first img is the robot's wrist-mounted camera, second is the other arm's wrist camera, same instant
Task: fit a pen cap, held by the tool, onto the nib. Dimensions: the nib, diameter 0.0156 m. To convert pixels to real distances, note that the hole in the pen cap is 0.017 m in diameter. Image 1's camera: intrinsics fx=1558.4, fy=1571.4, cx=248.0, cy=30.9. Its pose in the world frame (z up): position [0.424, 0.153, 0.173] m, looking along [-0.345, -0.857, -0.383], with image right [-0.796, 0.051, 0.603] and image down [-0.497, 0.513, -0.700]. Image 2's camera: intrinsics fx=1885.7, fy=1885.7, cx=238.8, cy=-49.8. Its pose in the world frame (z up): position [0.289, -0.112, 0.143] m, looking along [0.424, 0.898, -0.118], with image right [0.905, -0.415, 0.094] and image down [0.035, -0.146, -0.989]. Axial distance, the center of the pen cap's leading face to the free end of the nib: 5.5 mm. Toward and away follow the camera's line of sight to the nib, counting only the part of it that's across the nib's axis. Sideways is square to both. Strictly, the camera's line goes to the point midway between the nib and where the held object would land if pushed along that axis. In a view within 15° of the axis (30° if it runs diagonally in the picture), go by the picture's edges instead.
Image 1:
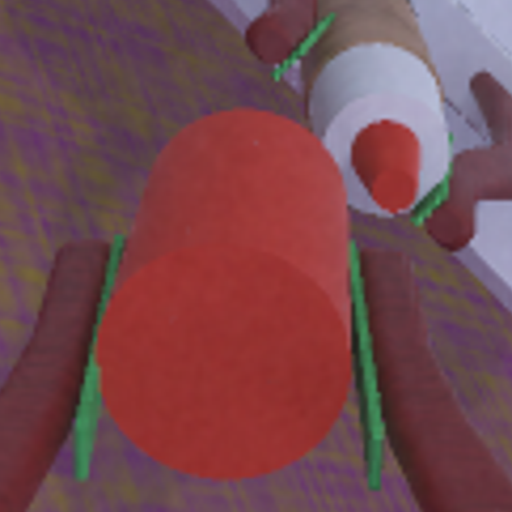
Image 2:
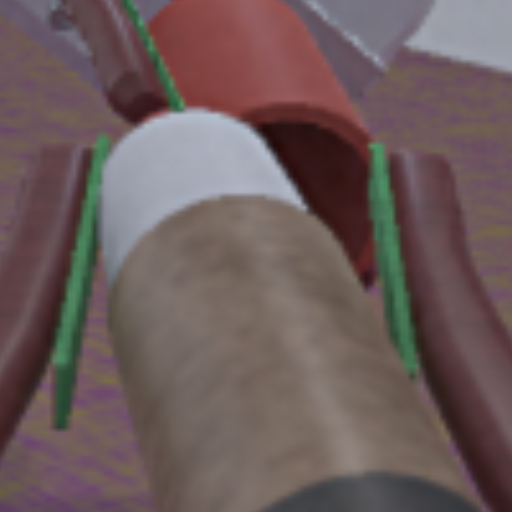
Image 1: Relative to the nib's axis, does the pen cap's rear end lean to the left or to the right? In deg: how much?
3° left
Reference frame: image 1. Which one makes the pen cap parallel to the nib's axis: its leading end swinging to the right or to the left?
left
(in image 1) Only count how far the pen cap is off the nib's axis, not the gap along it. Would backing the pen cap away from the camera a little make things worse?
No
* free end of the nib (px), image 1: (394, 191)
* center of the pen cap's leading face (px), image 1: (245, 205)
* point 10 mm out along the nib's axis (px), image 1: (403, 229)
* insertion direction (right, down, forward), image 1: [0.00, -0.26, 0.96]
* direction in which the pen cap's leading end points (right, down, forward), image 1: [0.05, -0.26, 0.96]
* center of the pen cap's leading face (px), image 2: (281, 211)
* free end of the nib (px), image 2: (164, 137)
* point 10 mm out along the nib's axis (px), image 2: (145, 90)
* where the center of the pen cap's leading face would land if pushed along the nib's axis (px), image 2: (295, 241)
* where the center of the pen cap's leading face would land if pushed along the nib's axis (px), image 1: (246, 185)
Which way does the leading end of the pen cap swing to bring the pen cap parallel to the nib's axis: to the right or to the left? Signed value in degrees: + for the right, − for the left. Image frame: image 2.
1
